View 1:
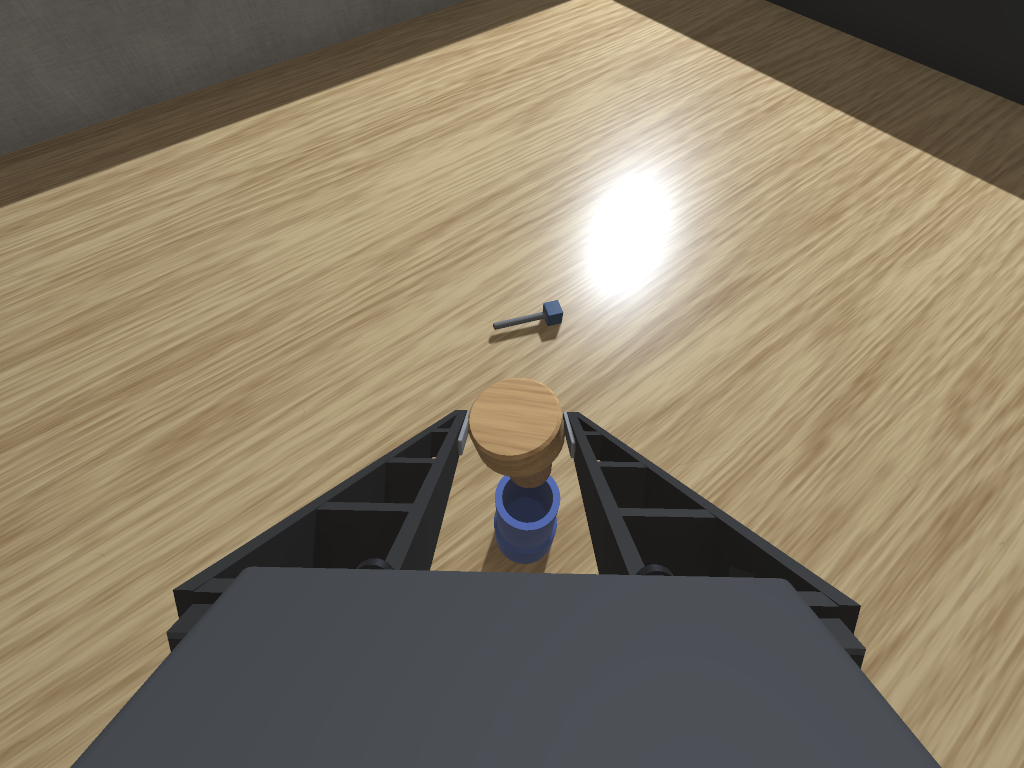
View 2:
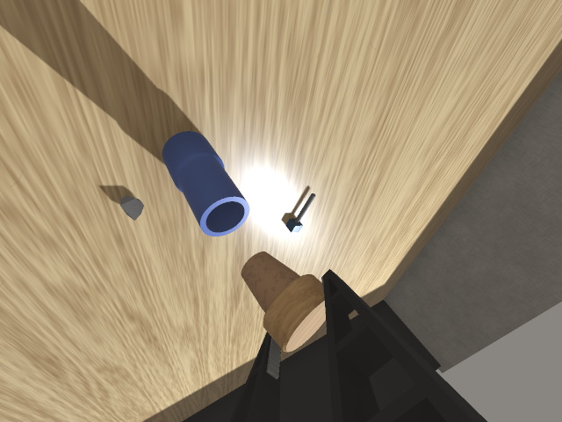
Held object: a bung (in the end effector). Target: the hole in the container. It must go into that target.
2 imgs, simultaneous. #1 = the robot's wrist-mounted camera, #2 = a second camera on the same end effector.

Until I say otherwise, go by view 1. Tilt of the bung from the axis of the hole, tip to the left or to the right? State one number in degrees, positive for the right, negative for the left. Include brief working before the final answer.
Tip at (530, 467)
30 mm back along its center line: (517, 428)
If it were straight, that would be at (533, 435)
The difference has a component of 15.9 px to the left
At about 3.01 px/mm, that's 15.9 / 3.01 = 5.3 mm
Its tail end leans asin(5.3 / 30) = 10° that way, so its tip points to the right
Final answer: 10
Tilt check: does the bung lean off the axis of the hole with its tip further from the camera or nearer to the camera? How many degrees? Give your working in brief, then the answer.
Tip at (530, 467)
30 mm back along its center line: (517, 428)
If it were straight, that would be at (533, 435)
The difference has a component of 6.0 px further from the camera
At about 2.73 px/mm, that's 6.0 / 2.73 = 2.2 mm
Its tail end leans asin(2.2 / 30) = 4° that way, so its tip points nearer to the camera
Final answer: Nearer, 4°
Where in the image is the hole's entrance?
(527, 497)
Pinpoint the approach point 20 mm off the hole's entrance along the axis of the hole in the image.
(528, 482)
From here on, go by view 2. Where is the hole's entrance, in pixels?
(225, 217)
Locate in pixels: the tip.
(255, 265)
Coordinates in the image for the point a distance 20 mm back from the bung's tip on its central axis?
(282, 293)
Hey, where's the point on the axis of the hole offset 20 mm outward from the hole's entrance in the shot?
(241, 242)
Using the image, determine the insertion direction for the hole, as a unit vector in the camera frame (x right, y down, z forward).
[-0.51, -0.64, 0.57]
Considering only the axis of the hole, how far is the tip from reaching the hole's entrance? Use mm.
35.3 mm
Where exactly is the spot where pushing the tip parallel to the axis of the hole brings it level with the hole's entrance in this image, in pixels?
(226, 217)
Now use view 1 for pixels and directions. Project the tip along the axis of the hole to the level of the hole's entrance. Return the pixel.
(527, 496)
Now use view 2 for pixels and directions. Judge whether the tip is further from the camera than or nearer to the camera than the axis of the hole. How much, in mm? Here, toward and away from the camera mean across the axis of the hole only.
Further, 0.4 mm
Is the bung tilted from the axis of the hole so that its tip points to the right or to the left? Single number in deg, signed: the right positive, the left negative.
-11
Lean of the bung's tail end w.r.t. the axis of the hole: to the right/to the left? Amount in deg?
Right, 11°
